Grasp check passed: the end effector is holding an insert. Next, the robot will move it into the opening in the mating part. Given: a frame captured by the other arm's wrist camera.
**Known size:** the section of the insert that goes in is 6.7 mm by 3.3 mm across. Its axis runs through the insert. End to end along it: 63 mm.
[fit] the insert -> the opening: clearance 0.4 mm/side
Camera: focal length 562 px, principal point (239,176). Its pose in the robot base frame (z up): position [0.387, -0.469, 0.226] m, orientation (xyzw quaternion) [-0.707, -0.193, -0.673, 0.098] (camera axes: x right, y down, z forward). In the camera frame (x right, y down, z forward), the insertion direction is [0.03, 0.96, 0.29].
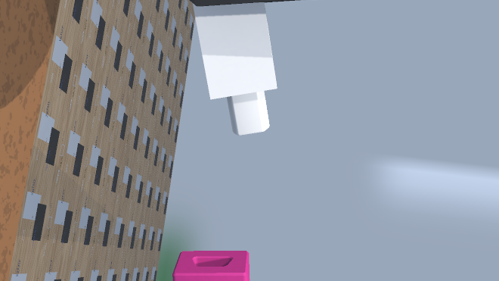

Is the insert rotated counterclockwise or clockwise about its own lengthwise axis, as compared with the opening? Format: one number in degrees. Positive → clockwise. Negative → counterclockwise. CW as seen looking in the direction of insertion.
0
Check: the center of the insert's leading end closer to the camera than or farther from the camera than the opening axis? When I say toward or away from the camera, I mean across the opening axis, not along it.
Closer
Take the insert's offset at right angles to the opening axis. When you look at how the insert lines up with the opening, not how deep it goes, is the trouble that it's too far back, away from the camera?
No
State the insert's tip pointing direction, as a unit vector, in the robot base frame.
[0.64, -0.72, 0.26]
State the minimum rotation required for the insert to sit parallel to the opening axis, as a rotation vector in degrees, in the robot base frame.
[6, 5, 0]
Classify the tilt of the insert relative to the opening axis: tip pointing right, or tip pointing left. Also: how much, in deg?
Right, 8°
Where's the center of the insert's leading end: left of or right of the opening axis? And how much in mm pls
Right, 8.1 mm
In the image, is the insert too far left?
No
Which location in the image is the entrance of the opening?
(212,261)
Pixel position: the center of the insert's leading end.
(251,131)
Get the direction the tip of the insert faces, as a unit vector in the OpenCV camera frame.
[0.17, 0.95, 0.28]
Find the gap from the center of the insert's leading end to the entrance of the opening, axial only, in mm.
25.7 mm
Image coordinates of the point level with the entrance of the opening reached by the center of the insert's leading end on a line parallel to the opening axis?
(254,263)
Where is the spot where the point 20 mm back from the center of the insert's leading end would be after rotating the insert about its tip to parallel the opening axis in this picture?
(248,14)
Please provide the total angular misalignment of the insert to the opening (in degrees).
8°
